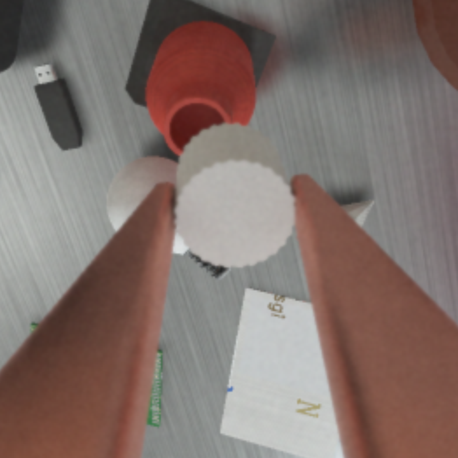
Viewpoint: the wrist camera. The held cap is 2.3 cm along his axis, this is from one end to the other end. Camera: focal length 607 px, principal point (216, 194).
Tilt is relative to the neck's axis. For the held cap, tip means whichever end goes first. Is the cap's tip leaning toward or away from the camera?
It's leaning away from the camera.
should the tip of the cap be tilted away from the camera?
no
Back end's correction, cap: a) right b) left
b
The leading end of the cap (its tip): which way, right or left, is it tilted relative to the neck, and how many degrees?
Left, 3°
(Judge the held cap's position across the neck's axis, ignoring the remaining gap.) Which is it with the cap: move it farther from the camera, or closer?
Move it closer to the camera, 1.0 mm.
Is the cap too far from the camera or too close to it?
Too far from the camera, by 1.0 mm.
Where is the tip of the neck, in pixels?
(197, 130)
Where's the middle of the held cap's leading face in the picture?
(229, 172)
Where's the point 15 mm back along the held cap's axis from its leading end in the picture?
(233, 199)
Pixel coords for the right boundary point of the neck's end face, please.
(232, 131)
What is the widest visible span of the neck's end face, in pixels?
70 px
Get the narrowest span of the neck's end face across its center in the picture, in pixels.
64 px
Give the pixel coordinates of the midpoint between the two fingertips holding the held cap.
(233, 195)
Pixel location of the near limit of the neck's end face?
(198, 96)
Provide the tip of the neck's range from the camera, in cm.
17.2 cm
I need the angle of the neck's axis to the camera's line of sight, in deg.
23°
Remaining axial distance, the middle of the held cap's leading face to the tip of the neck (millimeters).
23.7 mm
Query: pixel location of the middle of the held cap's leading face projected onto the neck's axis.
(194, 167)
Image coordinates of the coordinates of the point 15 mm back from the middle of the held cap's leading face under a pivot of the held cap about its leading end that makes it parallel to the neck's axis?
(229, 202)
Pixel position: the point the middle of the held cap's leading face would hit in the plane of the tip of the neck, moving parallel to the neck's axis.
(228, 134)
